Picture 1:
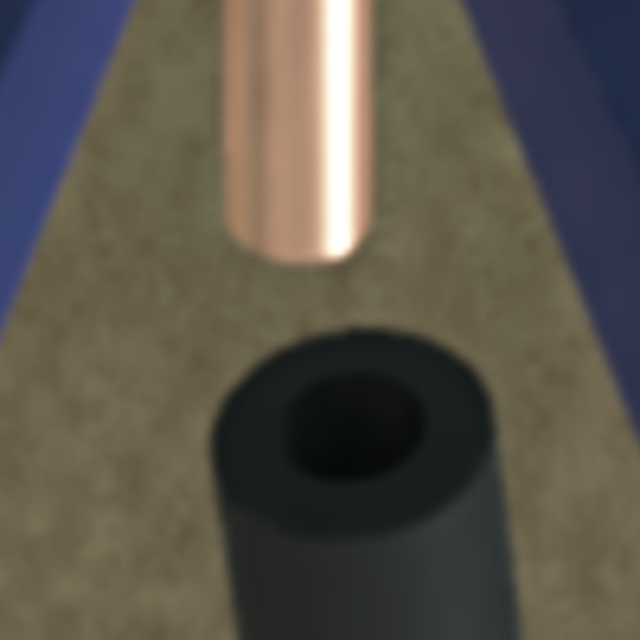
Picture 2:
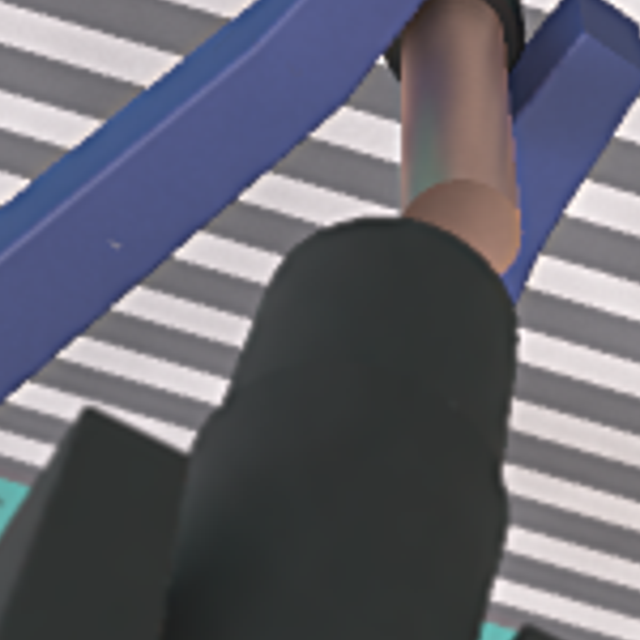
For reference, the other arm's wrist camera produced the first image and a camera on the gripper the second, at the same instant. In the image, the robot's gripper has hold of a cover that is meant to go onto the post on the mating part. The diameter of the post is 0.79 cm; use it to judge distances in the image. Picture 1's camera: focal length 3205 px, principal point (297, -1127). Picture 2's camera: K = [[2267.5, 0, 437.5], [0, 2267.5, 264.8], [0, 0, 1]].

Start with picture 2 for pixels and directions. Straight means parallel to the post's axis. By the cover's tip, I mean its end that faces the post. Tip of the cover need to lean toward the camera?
Yes
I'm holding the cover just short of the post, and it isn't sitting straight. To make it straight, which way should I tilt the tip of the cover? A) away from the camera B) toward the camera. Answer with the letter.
B
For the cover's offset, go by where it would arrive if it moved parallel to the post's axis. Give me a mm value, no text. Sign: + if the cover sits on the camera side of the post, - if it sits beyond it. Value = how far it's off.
-1.2
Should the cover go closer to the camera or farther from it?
Closer
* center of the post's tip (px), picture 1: (298, 212)
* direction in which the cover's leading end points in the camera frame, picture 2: [0.09, -0.40, 0.91]
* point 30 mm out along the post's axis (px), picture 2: (469, 489)
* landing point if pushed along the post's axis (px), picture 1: (352, 258)
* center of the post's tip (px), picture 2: (460, 235)
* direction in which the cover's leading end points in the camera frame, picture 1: [-0.12, -0.96, -0.27]
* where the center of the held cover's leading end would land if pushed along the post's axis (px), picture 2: (390, 252)
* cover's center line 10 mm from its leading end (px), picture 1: (371, 574)
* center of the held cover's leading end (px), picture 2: (388, 334)
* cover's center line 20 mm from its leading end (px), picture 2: (346, 497)
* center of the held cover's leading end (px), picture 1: (351, 426)
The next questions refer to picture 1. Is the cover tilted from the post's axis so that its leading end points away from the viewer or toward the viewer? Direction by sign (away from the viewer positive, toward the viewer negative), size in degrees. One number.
0
